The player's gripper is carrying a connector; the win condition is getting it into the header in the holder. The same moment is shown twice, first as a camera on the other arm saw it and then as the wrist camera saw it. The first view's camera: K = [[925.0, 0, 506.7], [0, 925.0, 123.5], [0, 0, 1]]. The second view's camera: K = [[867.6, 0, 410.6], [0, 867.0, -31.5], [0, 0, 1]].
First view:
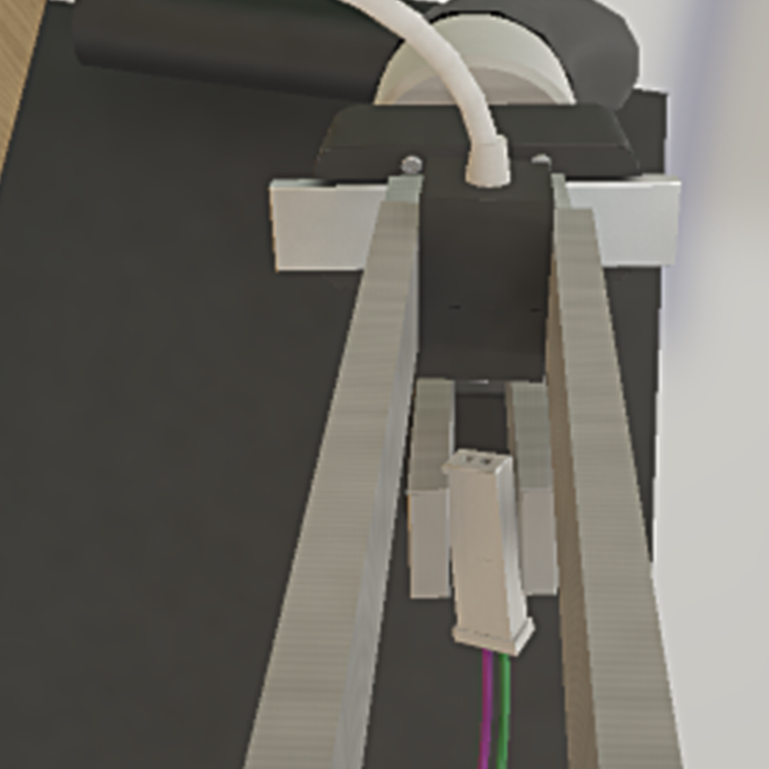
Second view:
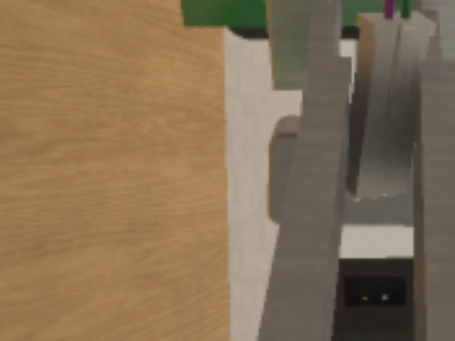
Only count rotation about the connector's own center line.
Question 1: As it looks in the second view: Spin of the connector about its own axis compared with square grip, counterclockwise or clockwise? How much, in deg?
28 deg counterclockwise
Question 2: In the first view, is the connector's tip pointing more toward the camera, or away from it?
toward
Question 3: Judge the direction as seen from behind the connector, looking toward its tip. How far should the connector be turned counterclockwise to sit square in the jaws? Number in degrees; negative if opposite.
-28
